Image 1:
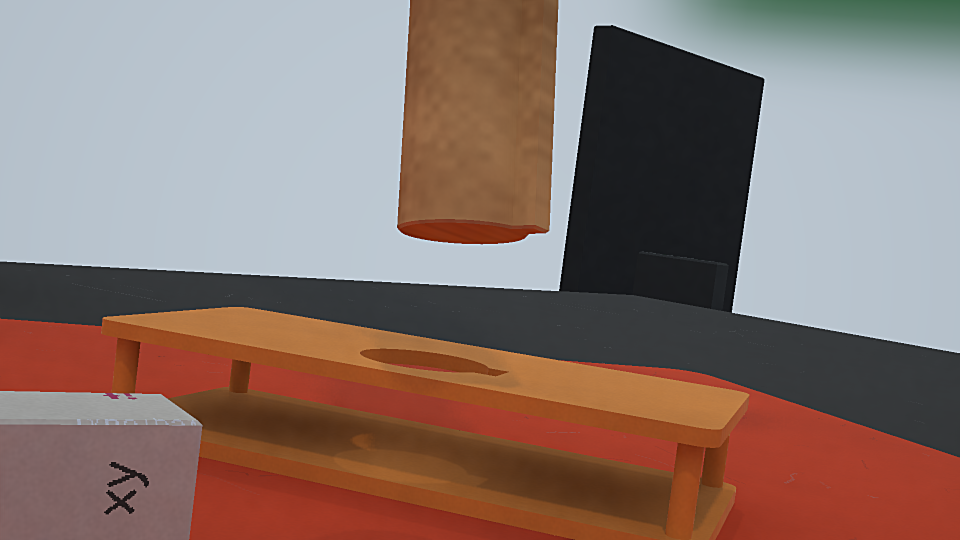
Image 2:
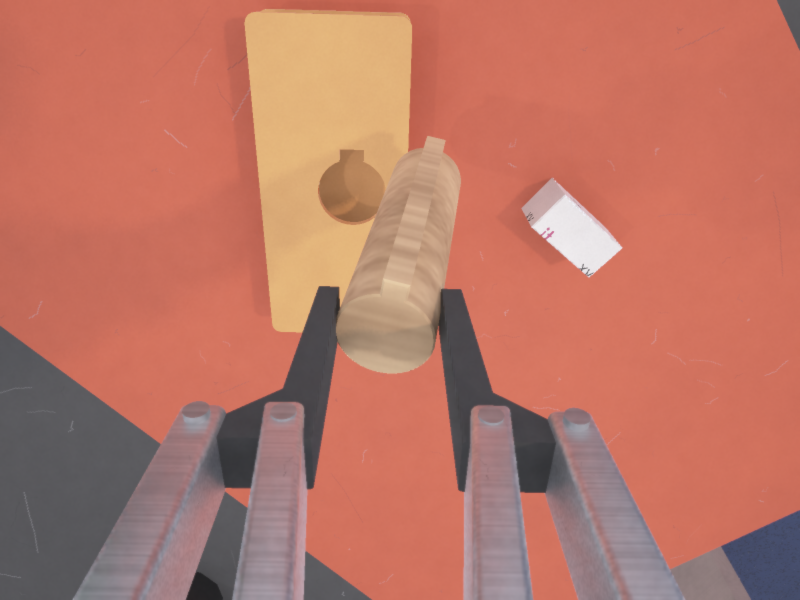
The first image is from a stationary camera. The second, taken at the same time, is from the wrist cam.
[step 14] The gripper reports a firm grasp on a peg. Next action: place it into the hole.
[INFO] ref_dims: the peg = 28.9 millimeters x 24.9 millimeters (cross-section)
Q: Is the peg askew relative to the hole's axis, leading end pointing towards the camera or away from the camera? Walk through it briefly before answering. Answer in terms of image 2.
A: If it were straight, the peg would be seen about 18° from end-on
It's seen about 26° from end-on
Its rear end leans 26 - 18 = 8° away from the camera, so its leading end points towards the camera
=> towards

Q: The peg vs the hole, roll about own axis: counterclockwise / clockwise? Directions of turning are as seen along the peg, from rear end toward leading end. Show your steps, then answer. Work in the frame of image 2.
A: Across its leading end, its midline runs from (394, 172) to (458, 187)
Matched to the hole, that would run from (394, 177) to (459, 182)
So it's rolled about 10° clockwise
=> clockwise

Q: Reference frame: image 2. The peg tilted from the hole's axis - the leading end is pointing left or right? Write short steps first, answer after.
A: Leading end at (426, 180)
50 mm back along its center line: (407, 252)
If it were straight, that would be at (434, 232)
The difference has a component of 25.3 px left
At about 3.43 px/mm, that's 25.3 / 3.43 = 7.4 mm
Its rear end leans asin(7.4 / 50) = 9° that way, so its leading end points right
=> right

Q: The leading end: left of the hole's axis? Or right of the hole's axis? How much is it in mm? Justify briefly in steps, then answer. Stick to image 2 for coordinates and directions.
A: Leading end at (426, 180), hole at (352, 193)
Gap along the axis ≈ 29.3 mm
Pushed straight in, it lands at (423, 158)
Its miss has a component of 69.5 px right
Scale that way ≈ 2.42 px/mm
Offset = 69.5 / 2.42 = 28.7 mm
=> right, 28.7 mm

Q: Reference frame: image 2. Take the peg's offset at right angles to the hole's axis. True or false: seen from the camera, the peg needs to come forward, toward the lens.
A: False

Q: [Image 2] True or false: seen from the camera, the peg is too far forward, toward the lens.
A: True

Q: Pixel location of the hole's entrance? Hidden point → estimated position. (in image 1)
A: (424, 360)

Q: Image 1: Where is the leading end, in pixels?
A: (462, 233)

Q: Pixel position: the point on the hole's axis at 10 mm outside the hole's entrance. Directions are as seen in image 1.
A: (430, 315)

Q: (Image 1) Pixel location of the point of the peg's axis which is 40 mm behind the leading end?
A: (473, 30)

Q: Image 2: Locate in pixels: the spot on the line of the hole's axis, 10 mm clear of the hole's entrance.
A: (350, 201)

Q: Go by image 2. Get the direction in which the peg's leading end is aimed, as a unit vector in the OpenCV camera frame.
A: [0.15, -0.59, 0.79]

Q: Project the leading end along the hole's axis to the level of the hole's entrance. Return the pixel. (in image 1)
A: (443, 386)

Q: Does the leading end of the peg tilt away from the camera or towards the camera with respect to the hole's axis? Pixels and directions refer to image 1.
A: towards

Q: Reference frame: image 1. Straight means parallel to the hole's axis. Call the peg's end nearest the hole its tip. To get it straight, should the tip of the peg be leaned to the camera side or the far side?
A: Lean it 11° to the far side.
